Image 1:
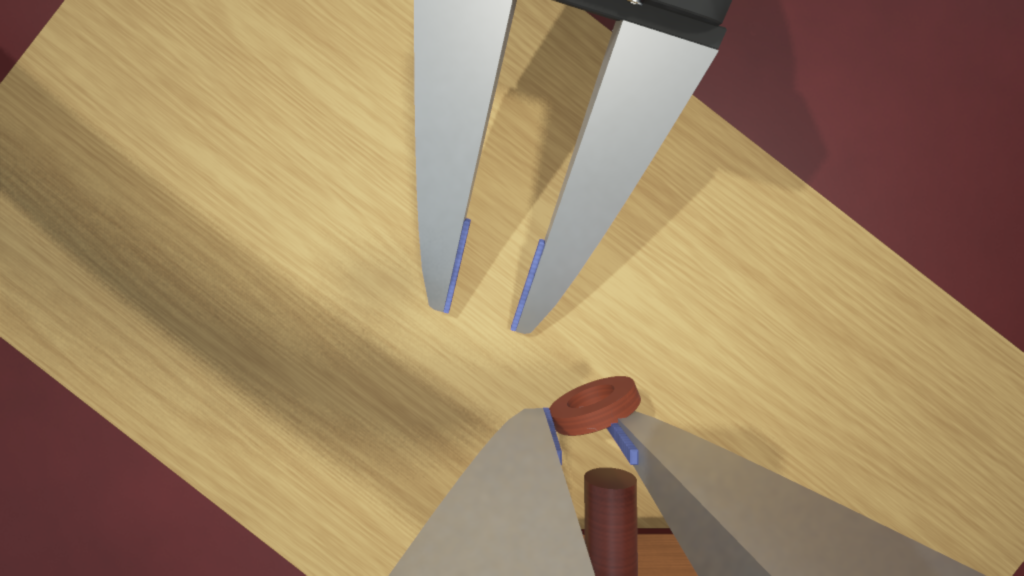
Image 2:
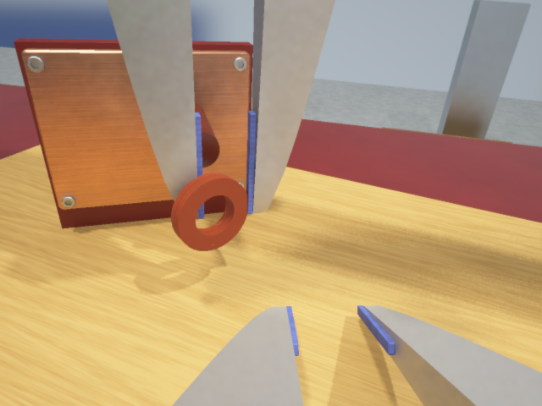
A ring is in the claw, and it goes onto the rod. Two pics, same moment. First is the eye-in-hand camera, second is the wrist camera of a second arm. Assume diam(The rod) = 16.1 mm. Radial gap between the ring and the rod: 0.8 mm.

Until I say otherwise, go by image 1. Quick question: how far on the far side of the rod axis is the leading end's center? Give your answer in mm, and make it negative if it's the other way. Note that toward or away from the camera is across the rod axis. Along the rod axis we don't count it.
+19

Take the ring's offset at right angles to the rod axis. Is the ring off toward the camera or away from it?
away

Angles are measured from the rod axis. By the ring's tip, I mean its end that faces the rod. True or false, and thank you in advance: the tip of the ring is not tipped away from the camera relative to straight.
False

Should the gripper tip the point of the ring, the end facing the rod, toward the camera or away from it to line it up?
Toward the camera
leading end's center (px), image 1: [597, 412]
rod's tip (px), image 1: [610, 477]
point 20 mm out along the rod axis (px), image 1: [609, 413]
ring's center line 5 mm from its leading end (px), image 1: [592, 399]
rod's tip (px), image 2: [200, 150]
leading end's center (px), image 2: [207, 209]
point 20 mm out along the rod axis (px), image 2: [207, 171]
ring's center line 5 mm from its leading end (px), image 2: [213, 214]
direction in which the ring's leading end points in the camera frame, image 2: [-0.61, -0.40, 0.68]
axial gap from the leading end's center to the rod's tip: 15 mm
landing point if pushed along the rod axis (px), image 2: [202, 192]
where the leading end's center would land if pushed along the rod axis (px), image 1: [597, 454]
